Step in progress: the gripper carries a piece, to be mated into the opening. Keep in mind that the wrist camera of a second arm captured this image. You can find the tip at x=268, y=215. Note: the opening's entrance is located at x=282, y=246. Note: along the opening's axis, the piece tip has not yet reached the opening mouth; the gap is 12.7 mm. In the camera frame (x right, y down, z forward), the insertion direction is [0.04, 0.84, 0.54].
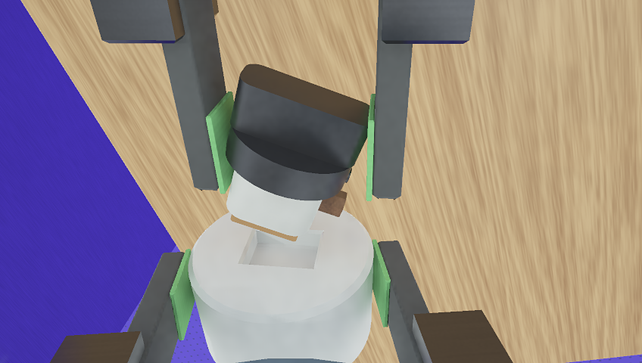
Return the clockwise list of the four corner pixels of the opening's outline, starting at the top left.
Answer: x=255, y=228, x=320, y=232, x=313, y=266, x=241, y=261
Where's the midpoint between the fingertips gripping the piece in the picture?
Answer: x=299, y=180
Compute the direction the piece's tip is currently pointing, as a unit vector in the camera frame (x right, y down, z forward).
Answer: [-0.30, 0.72, 0.63]
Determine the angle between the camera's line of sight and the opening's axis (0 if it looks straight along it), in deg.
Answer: 50°
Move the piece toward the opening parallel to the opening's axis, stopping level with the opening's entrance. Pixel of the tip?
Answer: x=272, y=245
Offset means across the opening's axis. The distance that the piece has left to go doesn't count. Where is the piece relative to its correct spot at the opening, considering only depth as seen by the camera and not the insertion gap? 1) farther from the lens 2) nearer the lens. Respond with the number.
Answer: 1
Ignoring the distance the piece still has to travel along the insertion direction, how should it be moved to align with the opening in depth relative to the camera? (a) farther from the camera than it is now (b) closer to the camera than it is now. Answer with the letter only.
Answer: b
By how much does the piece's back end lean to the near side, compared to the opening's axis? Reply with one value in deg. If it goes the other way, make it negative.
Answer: 12
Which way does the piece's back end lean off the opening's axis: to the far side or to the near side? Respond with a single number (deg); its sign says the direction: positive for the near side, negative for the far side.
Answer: 12
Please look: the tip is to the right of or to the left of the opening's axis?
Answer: Left
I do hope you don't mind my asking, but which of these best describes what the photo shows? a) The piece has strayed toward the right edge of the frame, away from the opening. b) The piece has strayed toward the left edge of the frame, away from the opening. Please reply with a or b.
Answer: b
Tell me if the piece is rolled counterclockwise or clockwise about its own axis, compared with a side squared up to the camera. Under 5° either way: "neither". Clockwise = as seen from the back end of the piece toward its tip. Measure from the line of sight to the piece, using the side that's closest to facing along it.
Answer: neither
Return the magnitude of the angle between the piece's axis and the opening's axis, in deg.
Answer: 21°
